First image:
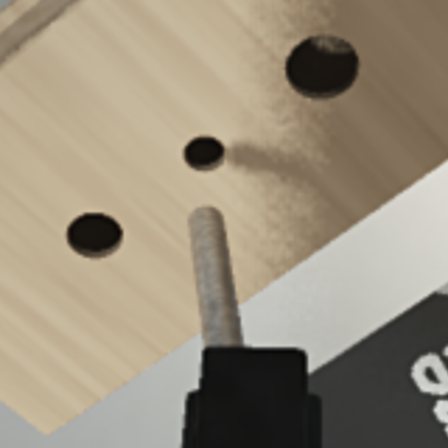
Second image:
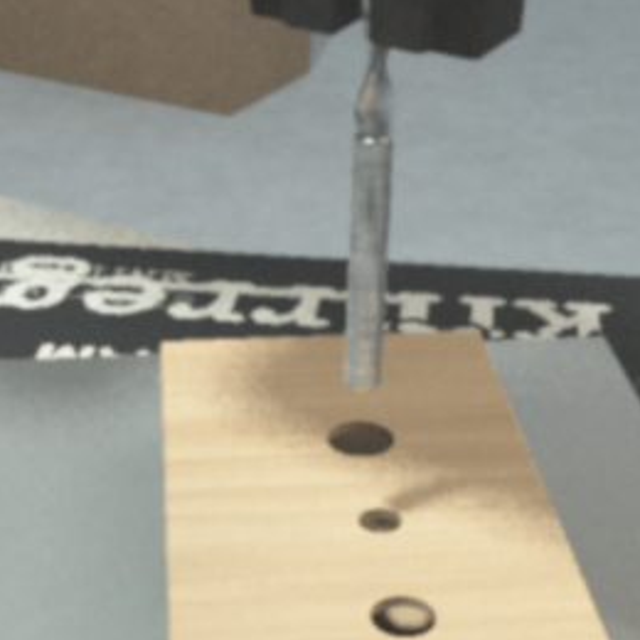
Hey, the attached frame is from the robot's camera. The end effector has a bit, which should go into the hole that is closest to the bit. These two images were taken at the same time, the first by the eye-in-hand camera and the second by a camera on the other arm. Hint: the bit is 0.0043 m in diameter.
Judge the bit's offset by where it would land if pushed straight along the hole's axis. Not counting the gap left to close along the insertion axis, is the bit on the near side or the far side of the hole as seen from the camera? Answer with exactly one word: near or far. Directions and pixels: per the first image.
near
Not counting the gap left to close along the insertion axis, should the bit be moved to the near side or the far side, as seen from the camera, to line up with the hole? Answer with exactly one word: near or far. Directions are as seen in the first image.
far
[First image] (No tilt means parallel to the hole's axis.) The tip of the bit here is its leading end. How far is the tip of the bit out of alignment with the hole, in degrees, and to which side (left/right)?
3 degrees, left
